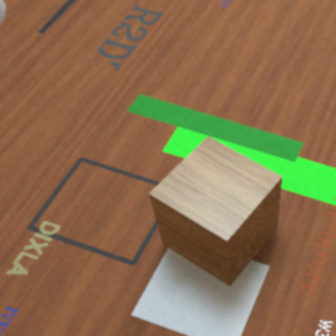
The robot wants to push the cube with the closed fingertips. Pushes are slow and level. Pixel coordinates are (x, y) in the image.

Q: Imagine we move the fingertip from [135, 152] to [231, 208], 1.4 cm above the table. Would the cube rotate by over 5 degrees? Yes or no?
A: Yes
